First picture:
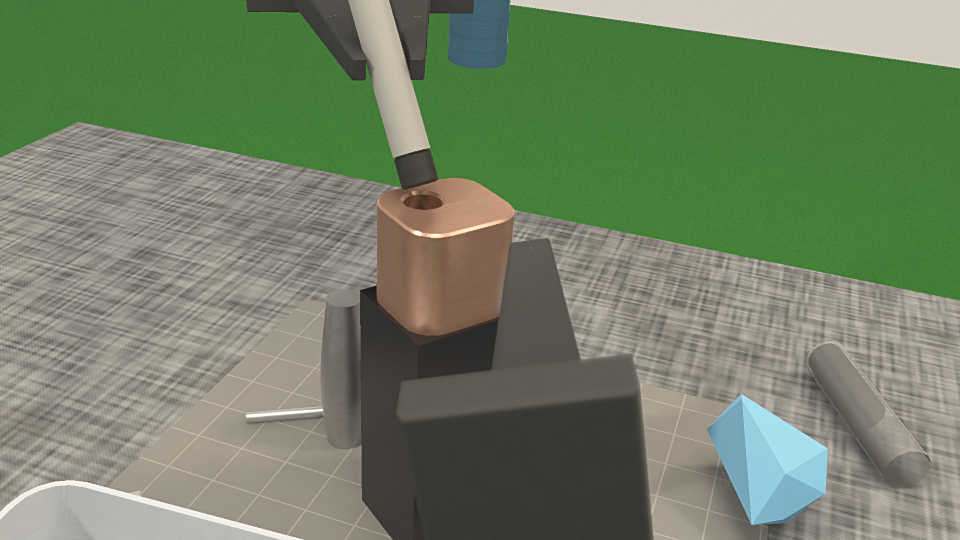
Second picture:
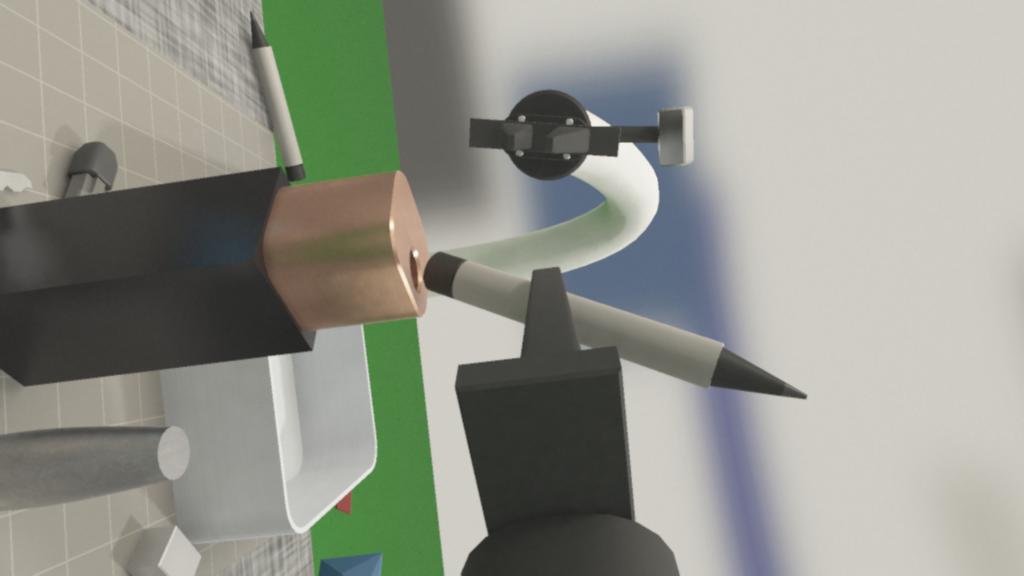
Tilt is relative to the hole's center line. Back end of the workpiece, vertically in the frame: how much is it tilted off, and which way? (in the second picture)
23°, down
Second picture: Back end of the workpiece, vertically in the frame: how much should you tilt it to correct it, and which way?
23°, up
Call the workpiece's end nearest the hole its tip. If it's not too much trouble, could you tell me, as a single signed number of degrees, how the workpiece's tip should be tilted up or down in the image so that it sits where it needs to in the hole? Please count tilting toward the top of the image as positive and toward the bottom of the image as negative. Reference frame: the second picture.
-23°
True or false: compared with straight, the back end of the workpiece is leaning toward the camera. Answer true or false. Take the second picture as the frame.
true
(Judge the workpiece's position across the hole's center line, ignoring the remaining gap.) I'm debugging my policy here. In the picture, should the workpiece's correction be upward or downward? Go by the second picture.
Upward
